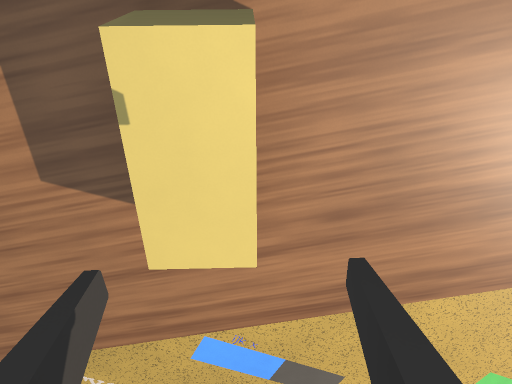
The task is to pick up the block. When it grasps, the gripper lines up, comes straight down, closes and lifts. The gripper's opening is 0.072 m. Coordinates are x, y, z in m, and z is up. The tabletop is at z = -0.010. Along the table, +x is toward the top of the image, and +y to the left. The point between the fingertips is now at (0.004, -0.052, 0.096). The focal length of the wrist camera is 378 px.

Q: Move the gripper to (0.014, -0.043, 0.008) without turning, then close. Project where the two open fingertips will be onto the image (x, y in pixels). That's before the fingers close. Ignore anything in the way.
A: (138, 134) and (288, 127)

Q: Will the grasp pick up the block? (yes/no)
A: yes
